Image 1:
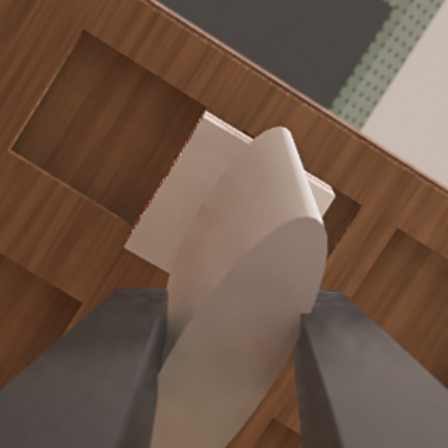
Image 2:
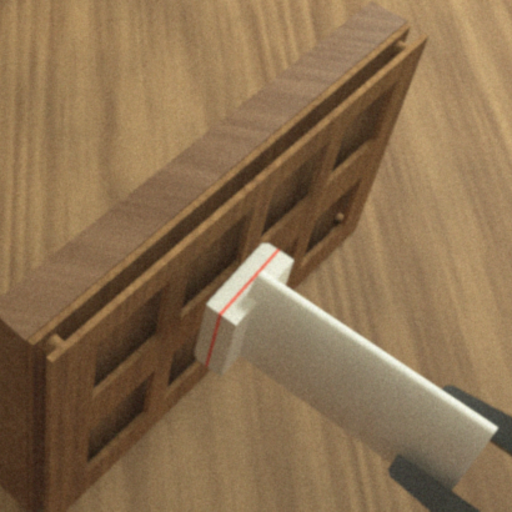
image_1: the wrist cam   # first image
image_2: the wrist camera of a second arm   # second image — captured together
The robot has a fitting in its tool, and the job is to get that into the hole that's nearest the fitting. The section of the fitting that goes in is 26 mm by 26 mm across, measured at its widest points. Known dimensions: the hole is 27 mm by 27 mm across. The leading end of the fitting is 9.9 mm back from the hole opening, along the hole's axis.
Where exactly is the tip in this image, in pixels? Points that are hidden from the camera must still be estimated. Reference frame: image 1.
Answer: (230, 208)
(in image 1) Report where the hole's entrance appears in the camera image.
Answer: (264, 227)
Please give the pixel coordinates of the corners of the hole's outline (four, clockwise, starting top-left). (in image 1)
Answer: (242, 129), (362, 205), (286, 322), (166, 248)
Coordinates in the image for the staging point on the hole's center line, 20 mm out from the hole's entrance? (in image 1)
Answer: (262, 251)
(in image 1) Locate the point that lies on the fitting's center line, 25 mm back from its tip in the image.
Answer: (229, 247)
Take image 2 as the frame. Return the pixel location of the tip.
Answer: (227, 299)
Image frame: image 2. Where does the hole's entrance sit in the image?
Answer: (217, 263)
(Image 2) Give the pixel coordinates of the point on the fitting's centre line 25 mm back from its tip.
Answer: (308, 355)
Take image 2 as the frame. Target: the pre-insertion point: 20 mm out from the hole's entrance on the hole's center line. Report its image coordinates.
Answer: (276, 307)
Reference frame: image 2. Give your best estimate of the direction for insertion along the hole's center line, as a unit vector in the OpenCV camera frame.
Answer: [-0.70, -0.53, 0.47]
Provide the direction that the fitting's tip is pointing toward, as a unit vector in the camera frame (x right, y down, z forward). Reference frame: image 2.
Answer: [-0.75, -0.51, 0.42]
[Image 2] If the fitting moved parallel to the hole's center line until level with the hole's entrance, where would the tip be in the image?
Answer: (199, 277)
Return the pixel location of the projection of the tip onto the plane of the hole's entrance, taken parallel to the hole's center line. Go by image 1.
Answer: (233, 199)
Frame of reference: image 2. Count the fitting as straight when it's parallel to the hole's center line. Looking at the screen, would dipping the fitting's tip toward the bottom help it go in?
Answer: No
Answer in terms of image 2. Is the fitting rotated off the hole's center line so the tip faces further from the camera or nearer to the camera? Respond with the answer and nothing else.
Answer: nearer
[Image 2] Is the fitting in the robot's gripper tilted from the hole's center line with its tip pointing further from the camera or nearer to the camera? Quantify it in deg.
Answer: 3.1° nearer
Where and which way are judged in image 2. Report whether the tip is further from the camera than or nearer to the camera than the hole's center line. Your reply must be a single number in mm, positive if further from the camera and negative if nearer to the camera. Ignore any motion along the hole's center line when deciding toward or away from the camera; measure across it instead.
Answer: -5.4
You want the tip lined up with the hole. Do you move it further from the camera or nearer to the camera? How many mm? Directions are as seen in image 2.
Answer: 5.4 mm further
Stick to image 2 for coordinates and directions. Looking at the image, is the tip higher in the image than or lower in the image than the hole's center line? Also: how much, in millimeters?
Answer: 6.0 mm lower
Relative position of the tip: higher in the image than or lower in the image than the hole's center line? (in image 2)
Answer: lower
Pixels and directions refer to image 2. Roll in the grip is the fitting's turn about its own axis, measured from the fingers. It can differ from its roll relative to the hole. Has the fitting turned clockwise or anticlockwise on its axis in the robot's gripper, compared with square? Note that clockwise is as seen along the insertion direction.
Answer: clockwise
